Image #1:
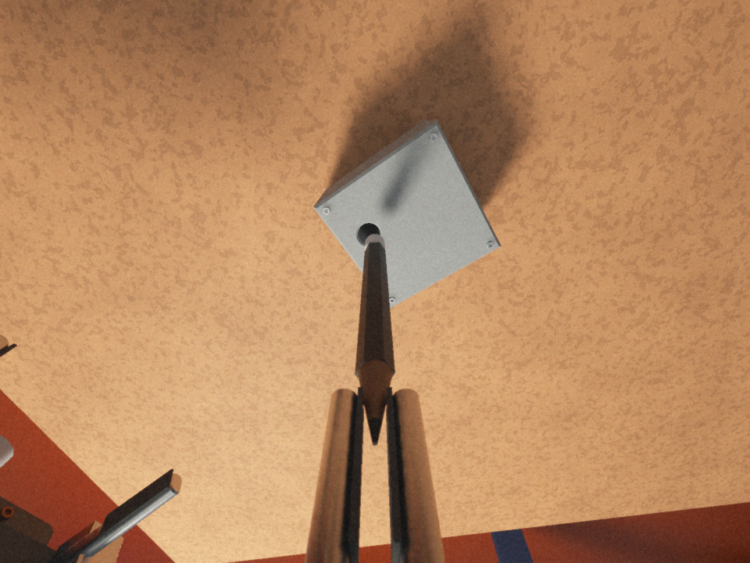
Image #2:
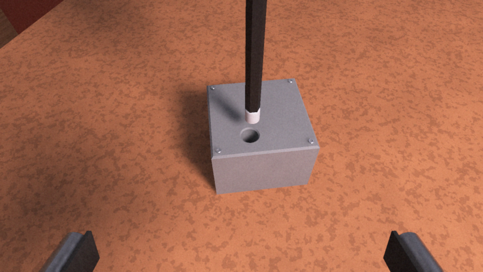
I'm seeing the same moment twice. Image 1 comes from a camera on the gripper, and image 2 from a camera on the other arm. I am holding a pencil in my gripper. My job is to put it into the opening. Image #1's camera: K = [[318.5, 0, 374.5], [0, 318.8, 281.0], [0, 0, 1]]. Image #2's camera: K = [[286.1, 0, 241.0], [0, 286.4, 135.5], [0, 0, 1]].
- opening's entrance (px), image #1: [369, 234]
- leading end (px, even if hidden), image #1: [375, 242]
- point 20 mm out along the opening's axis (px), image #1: [368, 246]
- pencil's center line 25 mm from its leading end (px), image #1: [375, 261]
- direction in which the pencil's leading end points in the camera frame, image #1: [0.00, -0.45, 0.89]
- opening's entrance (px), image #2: [249, 134]
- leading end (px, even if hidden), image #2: [252, 119]
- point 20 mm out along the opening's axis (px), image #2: [250, 116]
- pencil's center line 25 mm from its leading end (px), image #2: [253, 93]
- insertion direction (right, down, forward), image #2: [0.01, 0.62, 0.78]
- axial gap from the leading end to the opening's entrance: 14 mm
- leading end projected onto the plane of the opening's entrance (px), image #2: [251, 131]
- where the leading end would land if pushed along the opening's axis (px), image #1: [375, 234]
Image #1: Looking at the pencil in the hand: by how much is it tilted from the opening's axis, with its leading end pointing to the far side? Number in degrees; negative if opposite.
0
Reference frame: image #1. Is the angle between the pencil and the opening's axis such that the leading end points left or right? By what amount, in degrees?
0°
